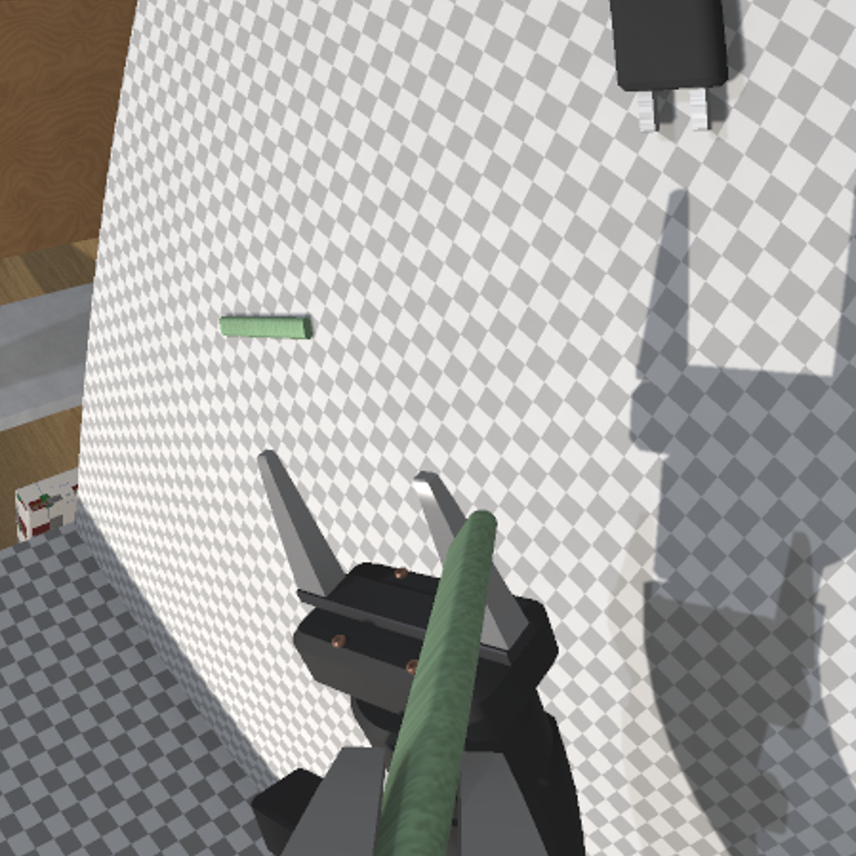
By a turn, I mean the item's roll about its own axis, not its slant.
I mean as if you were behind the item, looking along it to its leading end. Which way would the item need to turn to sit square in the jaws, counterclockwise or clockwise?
counterclockwise

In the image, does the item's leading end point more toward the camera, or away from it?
away
